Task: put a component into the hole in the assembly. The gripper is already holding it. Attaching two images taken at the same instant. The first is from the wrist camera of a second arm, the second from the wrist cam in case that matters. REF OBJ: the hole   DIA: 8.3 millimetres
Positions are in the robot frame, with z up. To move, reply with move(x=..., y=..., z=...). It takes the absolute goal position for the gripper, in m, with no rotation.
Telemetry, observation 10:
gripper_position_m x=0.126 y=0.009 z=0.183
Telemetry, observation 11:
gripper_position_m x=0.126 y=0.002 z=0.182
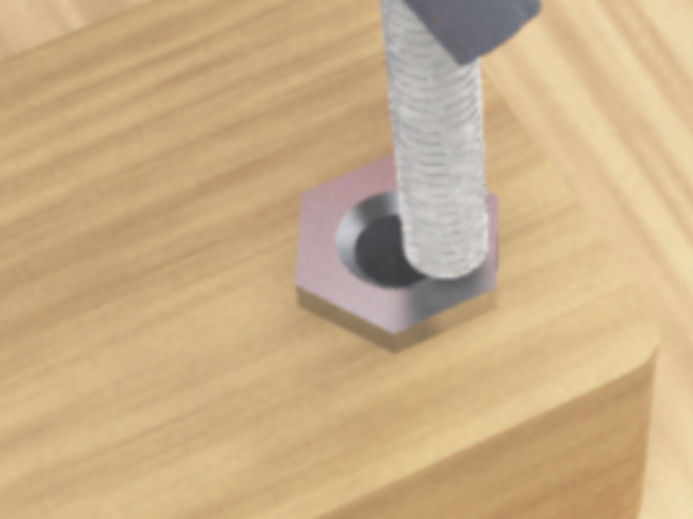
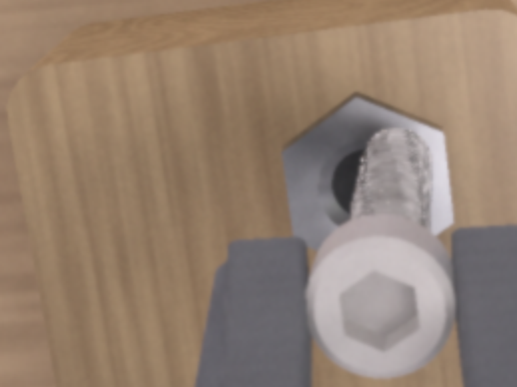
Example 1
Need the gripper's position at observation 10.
x=0.126 y=0.009 z=0.183

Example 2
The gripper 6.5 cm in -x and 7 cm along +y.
move(x=0.061, y=0.072, z=0.182)
